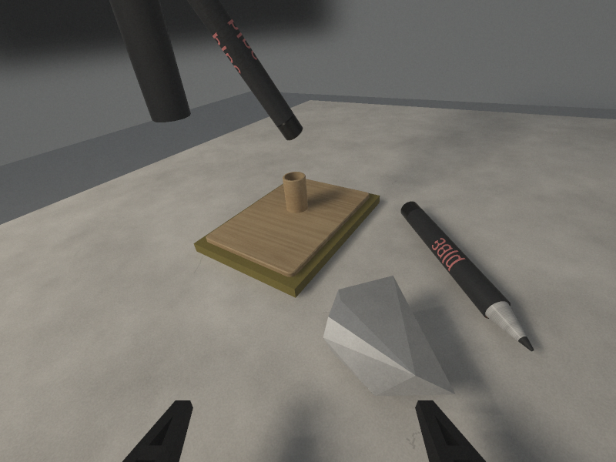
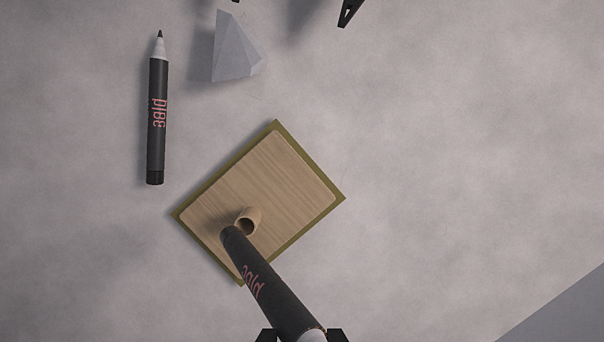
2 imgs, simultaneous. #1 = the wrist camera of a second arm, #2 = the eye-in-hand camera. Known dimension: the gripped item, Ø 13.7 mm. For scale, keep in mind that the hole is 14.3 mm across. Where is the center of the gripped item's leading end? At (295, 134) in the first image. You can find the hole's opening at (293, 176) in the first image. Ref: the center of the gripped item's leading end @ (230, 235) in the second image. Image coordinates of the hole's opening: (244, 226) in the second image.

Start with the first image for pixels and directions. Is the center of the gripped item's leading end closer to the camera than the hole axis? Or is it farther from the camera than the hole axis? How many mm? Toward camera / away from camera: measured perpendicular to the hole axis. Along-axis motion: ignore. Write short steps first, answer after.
The first image: leading end at (295, 134), hole at (293, 176)
The second image: leading end at (230, 235), hole at (244, 226)
Let g be the gap along the axis, d the offset away from the first image's camera, and s the offset to the right in the first image
s ≈ 3.8 mm
In the first image it looks 27.1 mm out along the axis: 0.91 g + 0.41 d = 27.1
In the second image it looks 9.2 mm out along the axis: 0.38 g + 0.87 d + 0.33 s = 9.2
Solving: g = 32.0 mm, d = -4.8 mm
Answer: Closer, 4.8 mm
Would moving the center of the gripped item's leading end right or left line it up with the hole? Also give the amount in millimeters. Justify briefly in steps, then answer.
Leading end at (295, 134), hole at (293, 176)
Gap along the axis ≈ 31.8 mm
Pushed straight in, it lands at (299, 178)
Its miss has a component of 5.2 px right
Scale that way ≈ 1.35 px/mm
Offset = 5.2 / 1.35 = 3.9 mm
Answer: Left, 3.9 mm
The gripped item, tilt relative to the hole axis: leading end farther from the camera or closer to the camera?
Farther
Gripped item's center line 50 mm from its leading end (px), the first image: (246, 63)
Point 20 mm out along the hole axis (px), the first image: (291, 150)
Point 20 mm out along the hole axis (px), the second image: (238, 236)
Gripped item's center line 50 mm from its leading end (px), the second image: (256, 271)
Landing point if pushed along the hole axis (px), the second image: (240, 220)
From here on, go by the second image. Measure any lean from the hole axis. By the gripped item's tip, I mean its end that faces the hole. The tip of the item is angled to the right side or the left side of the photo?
It is angled to the left side.
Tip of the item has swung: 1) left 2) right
1
